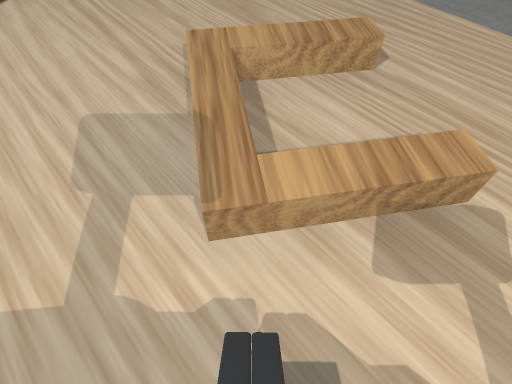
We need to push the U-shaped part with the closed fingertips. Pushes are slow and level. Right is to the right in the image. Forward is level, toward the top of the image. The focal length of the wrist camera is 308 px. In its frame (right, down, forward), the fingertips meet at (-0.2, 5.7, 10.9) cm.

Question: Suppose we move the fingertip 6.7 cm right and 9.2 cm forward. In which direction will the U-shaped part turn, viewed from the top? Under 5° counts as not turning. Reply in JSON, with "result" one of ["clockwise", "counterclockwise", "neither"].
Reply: {"result": "counterclockwise"}
